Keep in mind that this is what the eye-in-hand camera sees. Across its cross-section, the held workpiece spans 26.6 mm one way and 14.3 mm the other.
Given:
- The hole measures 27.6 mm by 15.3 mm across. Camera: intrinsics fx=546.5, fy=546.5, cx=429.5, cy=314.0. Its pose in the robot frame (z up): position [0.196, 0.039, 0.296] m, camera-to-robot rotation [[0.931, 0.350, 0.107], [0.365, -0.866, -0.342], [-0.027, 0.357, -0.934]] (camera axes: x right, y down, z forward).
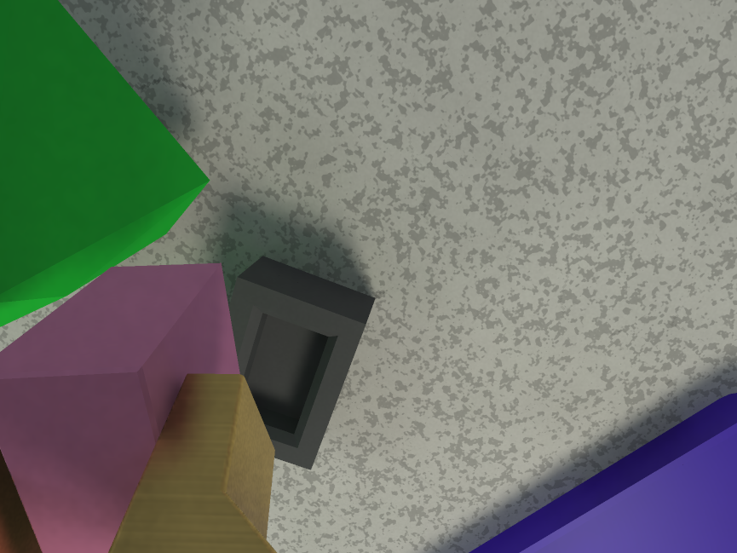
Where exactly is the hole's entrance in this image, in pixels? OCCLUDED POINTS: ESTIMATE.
x=276, y=380

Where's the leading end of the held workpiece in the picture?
x=186, y=350

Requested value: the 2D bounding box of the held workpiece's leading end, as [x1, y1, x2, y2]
[112, 262, 249, 429]

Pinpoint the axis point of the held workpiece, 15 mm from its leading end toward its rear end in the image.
x=147, y=409

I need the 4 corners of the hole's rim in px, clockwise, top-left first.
x=259, y=316, x=326, y=340, x=291, y=438, x=229, y=417

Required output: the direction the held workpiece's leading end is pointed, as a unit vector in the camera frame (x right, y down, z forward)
[-0.10, -0.41, 0.91]

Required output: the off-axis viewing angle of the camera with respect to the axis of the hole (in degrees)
32

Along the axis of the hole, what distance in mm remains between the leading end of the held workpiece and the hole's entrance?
38 mm

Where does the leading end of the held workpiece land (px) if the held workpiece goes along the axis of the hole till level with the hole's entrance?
x=266, y=274

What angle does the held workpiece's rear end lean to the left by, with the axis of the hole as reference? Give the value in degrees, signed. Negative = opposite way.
-7

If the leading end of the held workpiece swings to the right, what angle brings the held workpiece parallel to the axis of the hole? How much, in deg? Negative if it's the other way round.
+7

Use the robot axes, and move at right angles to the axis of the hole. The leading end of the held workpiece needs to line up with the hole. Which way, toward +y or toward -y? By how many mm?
24 mm -y

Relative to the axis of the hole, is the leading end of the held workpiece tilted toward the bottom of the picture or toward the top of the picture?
Up

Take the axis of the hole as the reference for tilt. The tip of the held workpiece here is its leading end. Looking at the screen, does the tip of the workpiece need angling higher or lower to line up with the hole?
Lower

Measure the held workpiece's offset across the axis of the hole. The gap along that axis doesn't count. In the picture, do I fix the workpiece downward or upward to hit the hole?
Fix it downward in the picture.

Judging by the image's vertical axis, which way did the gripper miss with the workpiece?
Up

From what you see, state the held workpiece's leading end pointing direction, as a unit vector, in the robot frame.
[-0.14, 0.01, -0.99]

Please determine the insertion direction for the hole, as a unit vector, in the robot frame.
[0.00, 0.00, -1.00]

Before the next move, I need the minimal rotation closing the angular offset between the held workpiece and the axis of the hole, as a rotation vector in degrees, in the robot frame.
[0, -8, 0]

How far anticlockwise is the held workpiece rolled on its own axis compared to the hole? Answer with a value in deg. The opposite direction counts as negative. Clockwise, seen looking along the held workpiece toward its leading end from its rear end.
+22

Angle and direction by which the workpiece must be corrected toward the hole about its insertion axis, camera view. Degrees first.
22° clockwise

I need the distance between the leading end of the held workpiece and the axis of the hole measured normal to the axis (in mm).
25
